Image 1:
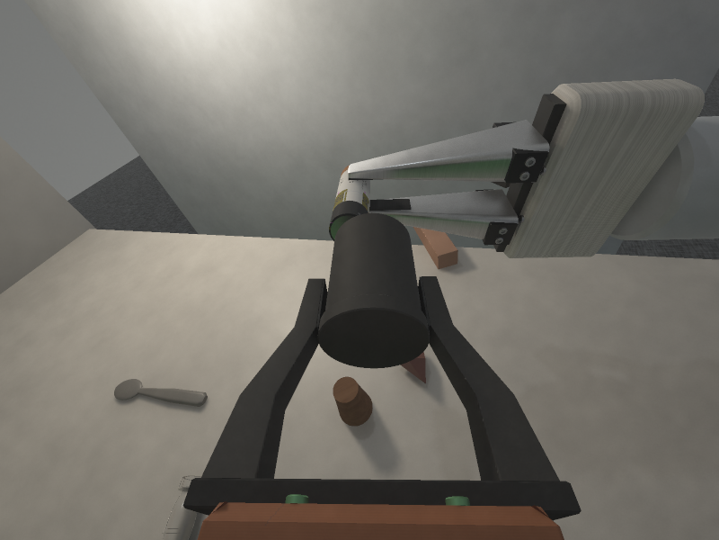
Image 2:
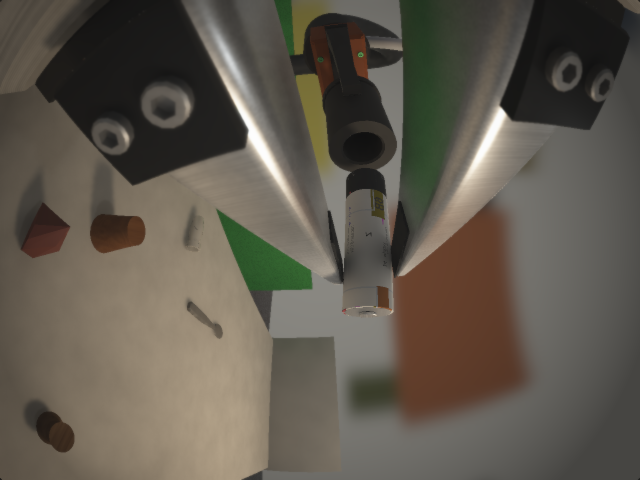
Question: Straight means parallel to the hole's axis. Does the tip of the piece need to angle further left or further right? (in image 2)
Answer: Further left

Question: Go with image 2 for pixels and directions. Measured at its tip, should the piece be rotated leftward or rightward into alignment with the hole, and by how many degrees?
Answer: Leftward, 6°

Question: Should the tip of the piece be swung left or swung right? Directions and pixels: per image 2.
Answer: It should be swung left.

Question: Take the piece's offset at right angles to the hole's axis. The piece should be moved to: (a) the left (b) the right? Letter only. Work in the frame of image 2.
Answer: b

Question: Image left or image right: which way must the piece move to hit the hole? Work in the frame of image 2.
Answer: Image right

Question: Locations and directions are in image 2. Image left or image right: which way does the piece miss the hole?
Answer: Image left

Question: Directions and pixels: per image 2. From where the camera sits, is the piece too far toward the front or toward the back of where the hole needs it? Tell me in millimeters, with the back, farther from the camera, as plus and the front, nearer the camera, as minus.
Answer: +12 mm

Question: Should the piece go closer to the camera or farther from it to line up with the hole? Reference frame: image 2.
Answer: Closer

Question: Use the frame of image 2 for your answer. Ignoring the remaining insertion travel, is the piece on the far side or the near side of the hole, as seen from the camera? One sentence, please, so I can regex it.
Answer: It is on the far side.
